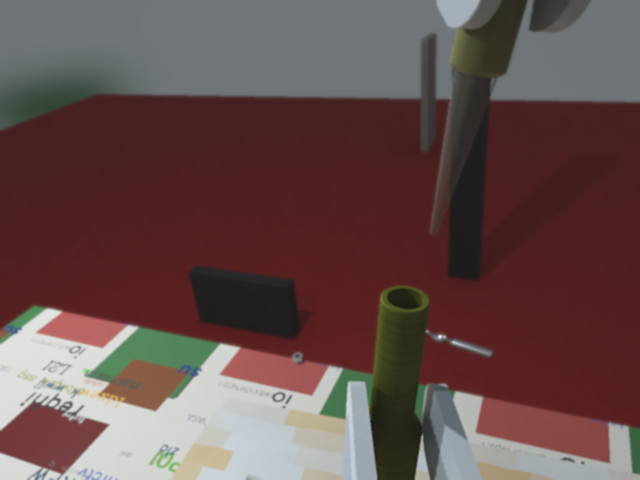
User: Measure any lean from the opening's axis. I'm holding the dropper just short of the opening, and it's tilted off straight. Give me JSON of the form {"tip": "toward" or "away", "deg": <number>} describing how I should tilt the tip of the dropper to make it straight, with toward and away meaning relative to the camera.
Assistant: {"tip": "away", "deg": 2.5}

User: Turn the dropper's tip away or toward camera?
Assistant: away

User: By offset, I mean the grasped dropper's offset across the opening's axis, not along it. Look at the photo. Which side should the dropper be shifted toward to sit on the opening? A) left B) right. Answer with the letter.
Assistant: A

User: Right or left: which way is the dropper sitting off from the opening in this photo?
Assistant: right

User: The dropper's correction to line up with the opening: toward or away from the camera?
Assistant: Toward

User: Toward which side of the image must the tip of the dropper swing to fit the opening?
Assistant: Right
